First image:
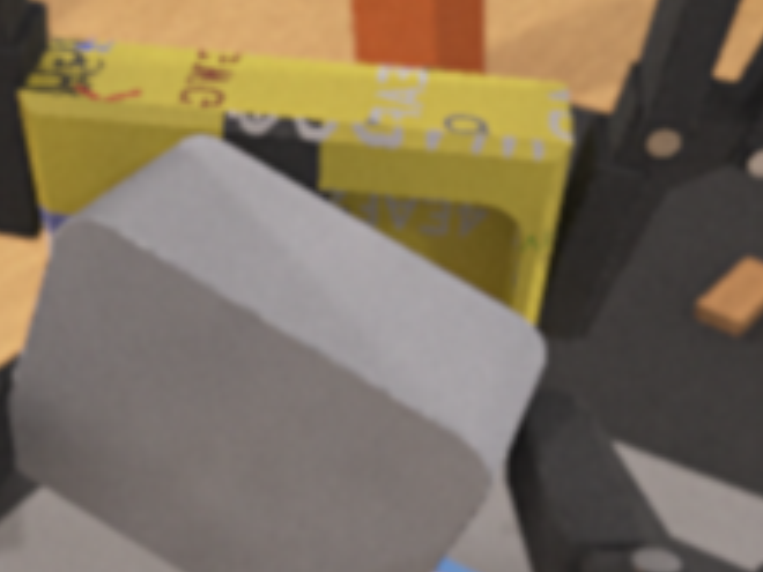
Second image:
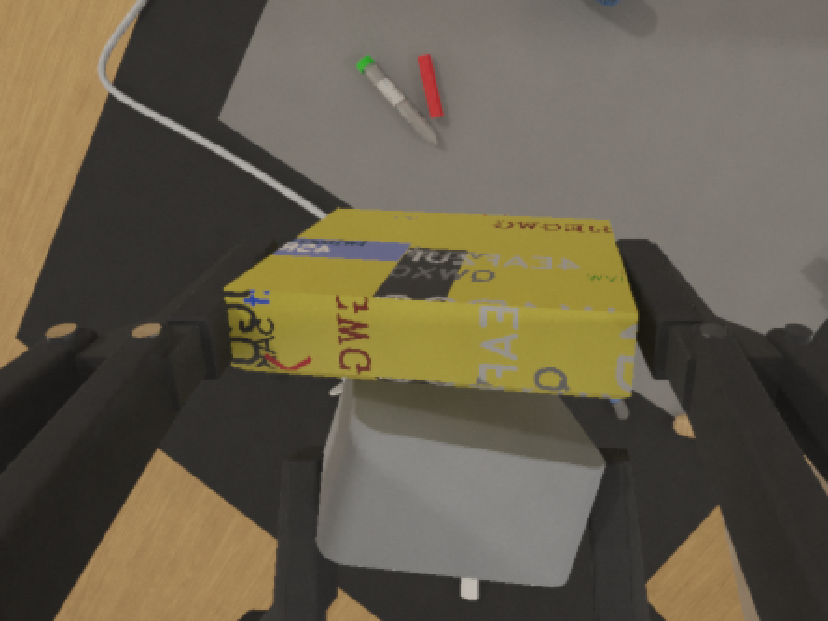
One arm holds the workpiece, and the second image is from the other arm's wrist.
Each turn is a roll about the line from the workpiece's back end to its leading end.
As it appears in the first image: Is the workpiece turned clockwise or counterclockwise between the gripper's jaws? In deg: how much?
Clockwise, 22°

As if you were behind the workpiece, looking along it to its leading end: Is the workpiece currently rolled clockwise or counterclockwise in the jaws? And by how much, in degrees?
Clockwise, 22°

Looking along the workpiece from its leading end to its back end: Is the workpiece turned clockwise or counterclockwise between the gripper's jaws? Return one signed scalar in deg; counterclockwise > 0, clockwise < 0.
22

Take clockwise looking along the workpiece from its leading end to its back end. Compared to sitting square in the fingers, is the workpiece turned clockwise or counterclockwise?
Counterclockwise

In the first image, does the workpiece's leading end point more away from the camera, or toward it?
Away
